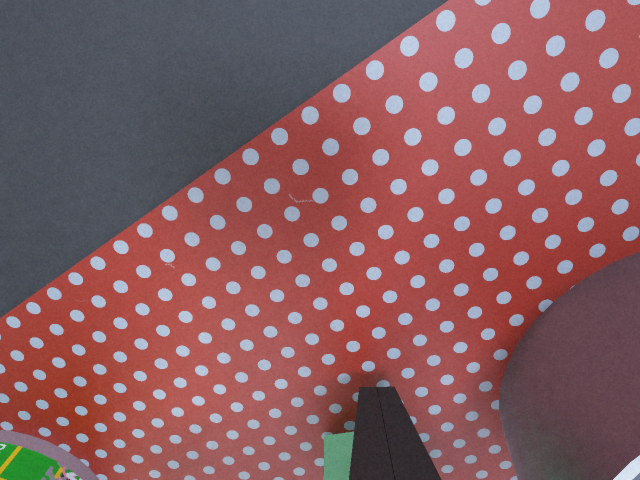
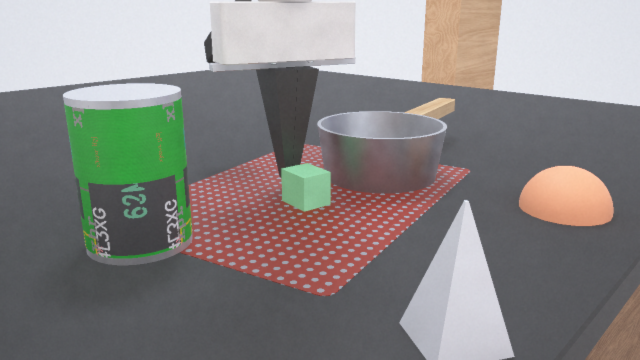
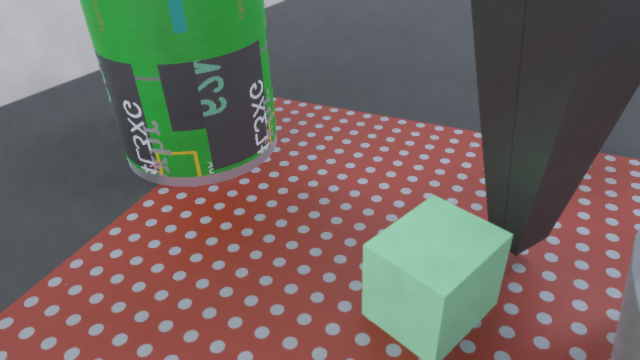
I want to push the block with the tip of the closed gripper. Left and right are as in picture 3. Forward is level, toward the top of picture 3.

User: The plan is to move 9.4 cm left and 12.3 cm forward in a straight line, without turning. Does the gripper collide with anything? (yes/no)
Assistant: yes
